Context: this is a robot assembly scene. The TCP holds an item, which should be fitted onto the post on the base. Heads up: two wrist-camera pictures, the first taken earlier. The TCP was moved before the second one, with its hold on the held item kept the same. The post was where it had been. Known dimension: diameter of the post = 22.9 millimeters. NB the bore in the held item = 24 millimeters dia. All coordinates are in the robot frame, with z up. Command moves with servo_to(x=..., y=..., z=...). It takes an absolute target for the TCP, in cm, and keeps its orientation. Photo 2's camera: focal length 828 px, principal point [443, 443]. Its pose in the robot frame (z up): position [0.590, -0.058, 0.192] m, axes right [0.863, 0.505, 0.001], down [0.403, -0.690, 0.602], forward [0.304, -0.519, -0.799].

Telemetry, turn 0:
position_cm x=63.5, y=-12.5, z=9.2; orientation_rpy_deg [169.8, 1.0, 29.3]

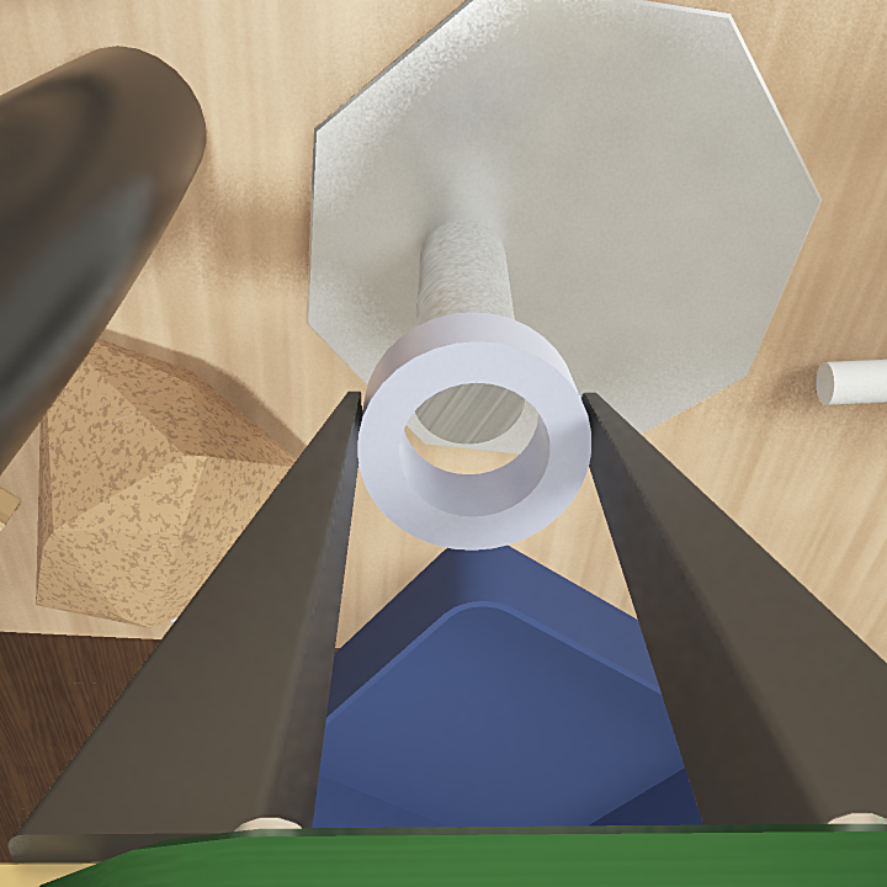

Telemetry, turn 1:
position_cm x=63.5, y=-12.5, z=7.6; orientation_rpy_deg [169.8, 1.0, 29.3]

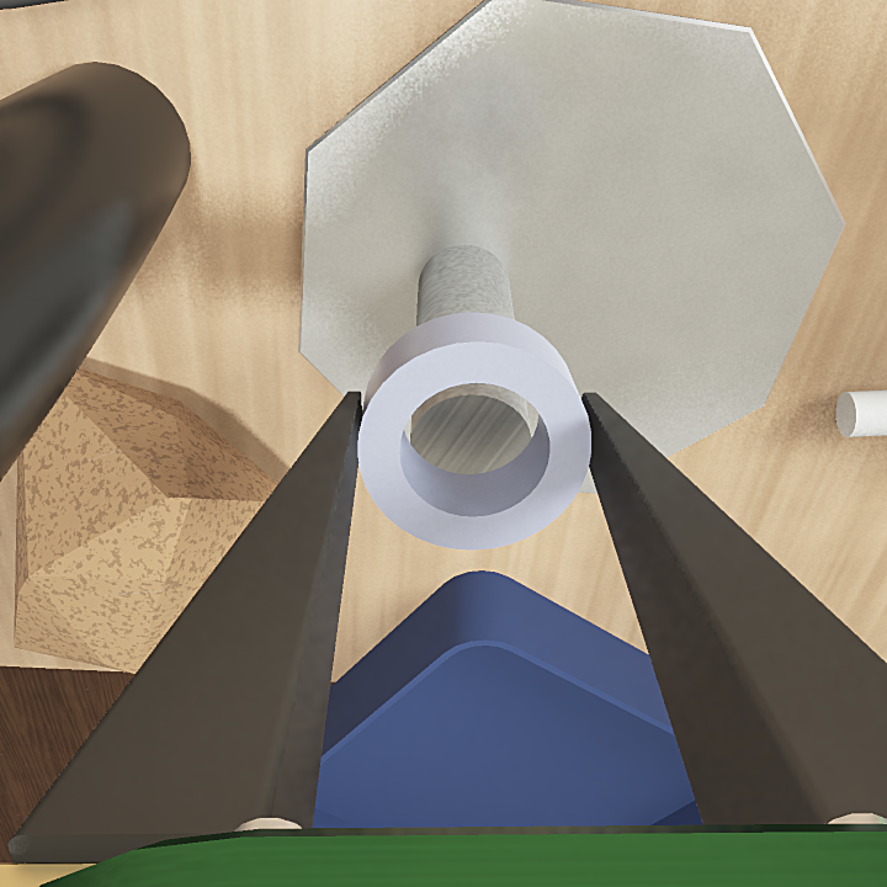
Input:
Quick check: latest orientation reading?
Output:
[169.8, 1.0, 29.3]
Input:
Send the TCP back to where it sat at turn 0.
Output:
servo_to(x=63.5, y=-12.5, z=9.2)
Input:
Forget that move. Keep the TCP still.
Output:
servo_to(x=63.5, y=-12.5, z=7.6)
